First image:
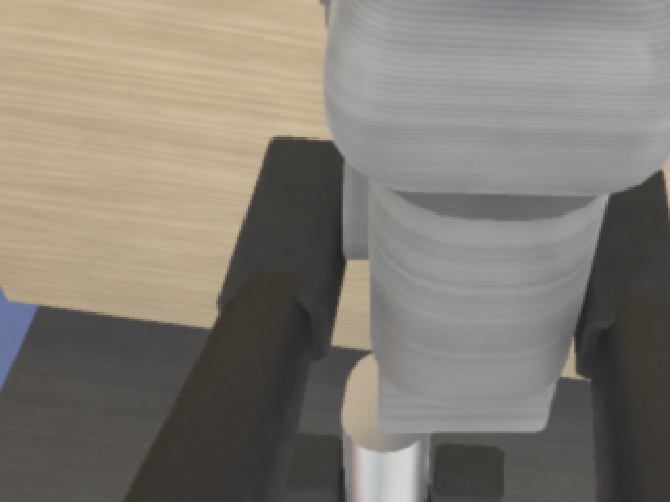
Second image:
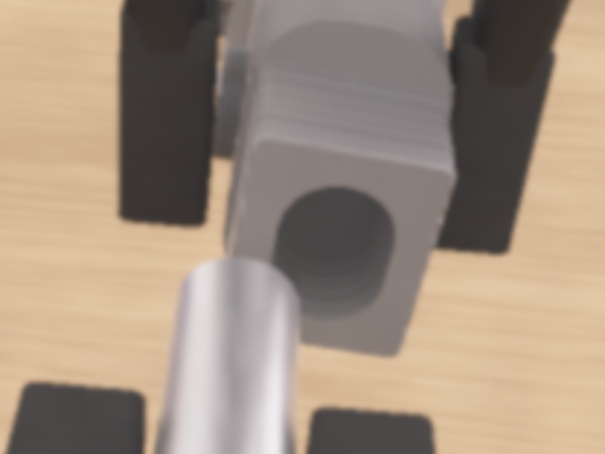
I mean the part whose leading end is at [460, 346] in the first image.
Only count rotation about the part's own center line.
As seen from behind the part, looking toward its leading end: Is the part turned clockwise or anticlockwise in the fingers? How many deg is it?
Anticlockwise, 5°

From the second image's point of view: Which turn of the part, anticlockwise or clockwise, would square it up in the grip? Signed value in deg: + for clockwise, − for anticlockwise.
-5

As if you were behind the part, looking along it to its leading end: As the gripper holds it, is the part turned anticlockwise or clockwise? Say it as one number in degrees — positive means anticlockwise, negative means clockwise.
5
